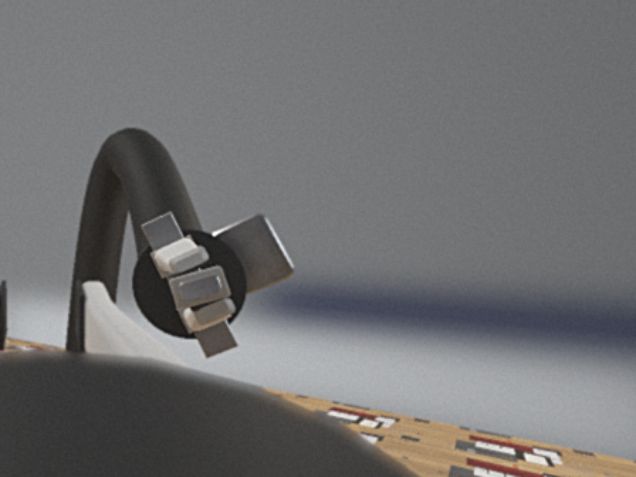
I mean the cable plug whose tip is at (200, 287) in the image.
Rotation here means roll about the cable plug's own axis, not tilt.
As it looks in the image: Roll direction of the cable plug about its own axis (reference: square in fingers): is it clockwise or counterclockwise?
clockwise

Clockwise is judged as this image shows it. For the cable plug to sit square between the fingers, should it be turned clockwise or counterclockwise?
counterclockwise

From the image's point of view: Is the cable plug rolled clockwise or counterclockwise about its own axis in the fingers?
clockwise
